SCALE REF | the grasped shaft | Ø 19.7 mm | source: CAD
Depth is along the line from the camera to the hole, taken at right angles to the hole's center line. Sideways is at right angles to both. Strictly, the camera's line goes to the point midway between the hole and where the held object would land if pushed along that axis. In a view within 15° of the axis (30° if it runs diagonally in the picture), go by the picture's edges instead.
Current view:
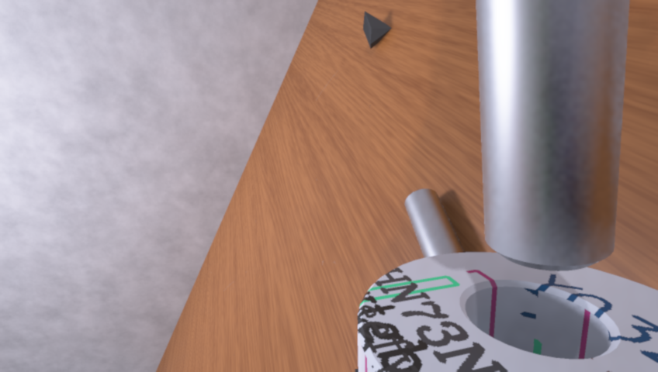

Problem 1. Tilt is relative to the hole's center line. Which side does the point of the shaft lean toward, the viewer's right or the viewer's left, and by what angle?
The viewer's right, 4°
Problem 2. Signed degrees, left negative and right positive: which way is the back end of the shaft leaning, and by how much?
-4°
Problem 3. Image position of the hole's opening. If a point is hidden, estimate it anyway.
(532, 311)
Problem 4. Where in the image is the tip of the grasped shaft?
(544, 249)
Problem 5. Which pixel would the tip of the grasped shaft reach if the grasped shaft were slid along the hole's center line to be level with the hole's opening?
(537, 315)
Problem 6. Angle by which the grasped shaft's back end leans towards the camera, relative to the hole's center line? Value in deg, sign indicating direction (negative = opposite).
6
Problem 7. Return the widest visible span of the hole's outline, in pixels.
151 px
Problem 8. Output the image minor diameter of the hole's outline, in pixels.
62 px
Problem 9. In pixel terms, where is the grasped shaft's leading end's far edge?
(545, 232)
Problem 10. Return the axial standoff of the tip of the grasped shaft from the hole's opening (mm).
13.4 mm
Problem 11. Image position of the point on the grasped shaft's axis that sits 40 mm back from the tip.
(546, 13)
